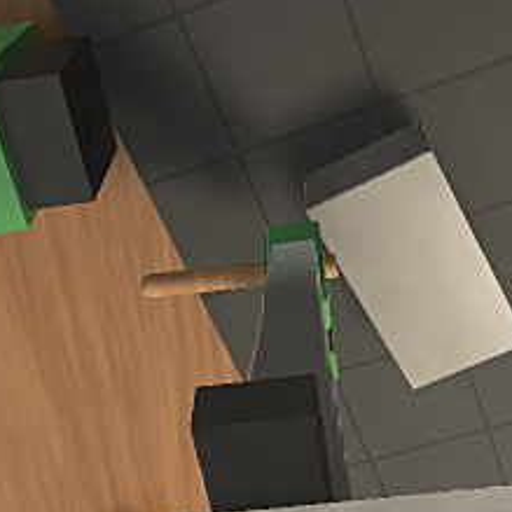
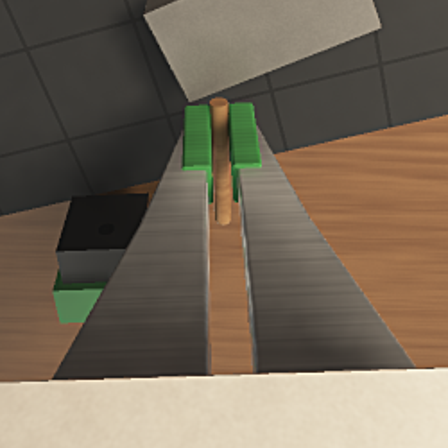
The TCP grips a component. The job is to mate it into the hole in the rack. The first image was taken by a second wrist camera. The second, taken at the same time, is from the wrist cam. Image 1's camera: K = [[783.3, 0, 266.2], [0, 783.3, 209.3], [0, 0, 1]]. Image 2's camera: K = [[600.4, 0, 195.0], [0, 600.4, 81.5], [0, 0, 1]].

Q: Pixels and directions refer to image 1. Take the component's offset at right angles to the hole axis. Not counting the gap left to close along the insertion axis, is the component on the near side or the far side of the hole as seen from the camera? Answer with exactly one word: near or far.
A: far
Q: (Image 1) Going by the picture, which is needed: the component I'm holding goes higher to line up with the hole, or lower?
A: higher
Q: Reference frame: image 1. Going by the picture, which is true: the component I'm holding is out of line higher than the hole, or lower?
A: lower
